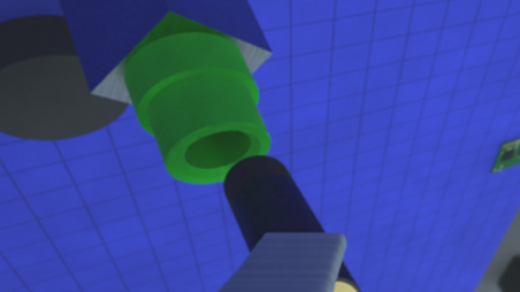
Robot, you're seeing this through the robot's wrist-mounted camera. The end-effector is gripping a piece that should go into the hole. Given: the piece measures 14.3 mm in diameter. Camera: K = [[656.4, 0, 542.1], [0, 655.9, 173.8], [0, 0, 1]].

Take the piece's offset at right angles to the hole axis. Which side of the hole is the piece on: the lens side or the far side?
the lens side
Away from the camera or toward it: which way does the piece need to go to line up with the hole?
away
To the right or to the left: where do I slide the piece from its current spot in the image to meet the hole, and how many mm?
To the left, 5 mm
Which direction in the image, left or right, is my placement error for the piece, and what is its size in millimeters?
Right, 5 mm
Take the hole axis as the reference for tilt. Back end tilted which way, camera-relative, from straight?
Toward the camera.
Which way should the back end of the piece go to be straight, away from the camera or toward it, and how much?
Away from the camera, 29 degrees.
